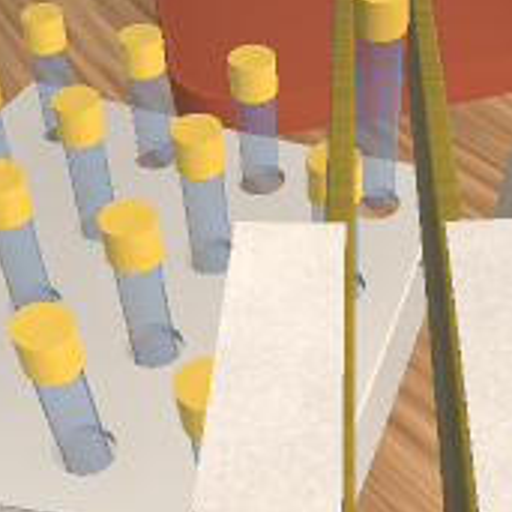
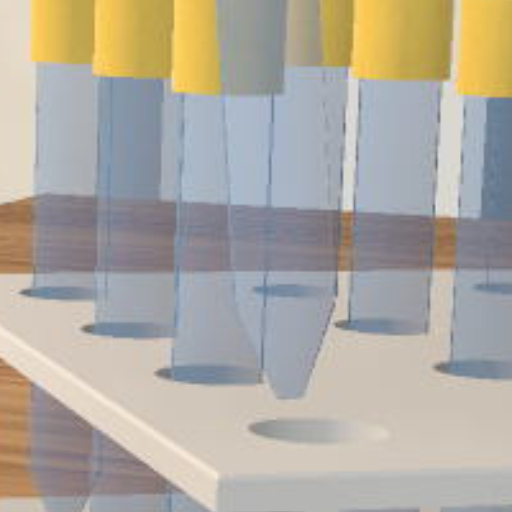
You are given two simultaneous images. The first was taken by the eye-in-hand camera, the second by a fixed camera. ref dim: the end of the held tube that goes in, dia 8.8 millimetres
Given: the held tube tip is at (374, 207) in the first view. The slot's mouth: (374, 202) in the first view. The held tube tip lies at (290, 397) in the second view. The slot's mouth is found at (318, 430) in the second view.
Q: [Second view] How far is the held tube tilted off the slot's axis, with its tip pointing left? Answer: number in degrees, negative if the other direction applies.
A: -6

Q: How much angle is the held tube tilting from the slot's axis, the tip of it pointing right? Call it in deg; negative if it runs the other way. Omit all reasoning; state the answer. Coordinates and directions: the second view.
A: 6

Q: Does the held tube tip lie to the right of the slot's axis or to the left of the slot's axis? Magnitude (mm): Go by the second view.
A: Left, 2.5 mm

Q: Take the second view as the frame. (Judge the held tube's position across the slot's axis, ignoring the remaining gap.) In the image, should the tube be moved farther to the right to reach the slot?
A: Yes

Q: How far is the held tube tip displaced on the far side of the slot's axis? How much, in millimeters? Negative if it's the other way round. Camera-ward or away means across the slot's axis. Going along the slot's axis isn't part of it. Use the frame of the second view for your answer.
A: 3.6

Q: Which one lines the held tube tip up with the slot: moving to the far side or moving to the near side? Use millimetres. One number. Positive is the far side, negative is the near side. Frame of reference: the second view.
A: -3.6

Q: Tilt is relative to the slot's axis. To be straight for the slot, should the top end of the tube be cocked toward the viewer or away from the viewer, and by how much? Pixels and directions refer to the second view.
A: Toward the viewer, 6°

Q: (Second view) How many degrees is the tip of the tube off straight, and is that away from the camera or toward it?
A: 6°, toward the camera

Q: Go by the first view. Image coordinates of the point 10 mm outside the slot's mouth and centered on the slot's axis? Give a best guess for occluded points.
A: (374, 170)

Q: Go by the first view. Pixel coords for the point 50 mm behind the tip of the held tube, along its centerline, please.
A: (379, 47)

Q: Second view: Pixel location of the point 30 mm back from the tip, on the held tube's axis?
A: (270, 50)

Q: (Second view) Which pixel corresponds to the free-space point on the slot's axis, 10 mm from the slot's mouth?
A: (323, 315)

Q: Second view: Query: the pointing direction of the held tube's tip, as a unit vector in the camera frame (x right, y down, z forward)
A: [0.06, 0.99, 0.09]

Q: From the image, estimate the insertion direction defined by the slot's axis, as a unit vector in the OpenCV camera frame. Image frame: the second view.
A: [-0.02, 0.98, 0.21]

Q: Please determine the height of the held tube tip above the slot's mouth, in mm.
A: 2.2 mm

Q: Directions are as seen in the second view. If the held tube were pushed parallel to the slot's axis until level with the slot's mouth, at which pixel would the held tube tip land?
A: (289, 422)

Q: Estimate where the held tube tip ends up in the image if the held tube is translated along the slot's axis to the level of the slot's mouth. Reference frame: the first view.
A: (374, 214)

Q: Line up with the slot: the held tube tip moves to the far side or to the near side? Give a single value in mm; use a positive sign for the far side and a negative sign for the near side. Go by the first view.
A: 4.4

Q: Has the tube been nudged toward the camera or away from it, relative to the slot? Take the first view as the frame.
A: Toward it

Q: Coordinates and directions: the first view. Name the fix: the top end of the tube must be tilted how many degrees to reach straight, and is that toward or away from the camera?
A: 9 degrees away from the camera

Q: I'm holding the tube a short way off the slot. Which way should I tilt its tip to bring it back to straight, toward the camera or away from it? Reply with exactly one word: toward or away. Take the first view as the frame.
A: toward
